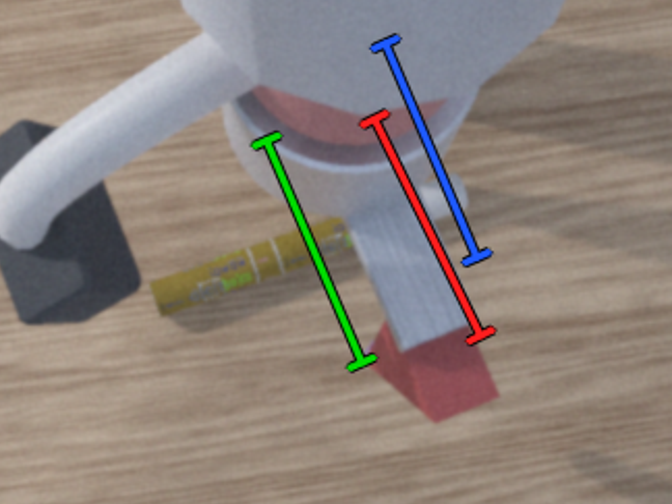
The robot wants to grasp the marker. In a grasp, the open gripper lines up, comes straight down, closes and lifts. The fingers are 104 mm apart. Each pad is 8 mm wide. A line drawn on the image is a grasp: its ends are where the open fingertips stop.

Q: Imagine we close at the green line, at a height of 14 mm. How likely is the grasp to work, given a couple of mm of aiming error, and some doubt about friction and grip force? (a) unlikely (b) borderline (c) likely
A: a
